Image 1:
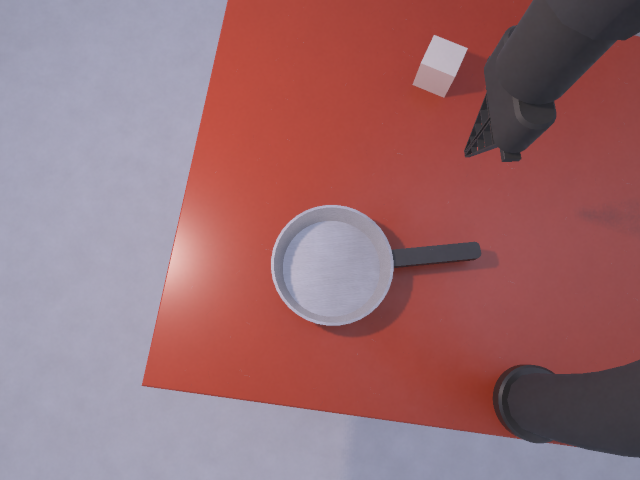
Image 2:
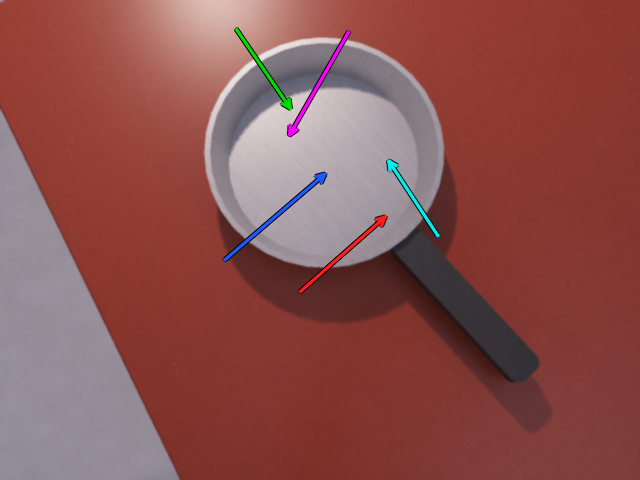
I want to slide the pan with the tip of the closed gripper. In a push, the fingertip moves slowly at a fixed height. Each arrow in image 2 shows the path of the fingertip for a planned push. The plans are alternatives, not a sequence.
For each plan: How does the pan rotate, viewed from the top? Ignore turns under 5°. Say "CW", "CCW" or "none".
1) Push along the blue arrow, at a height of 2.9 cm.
none
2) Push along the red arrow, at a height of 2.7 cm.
CCW
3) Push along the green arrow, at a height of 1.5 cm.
none
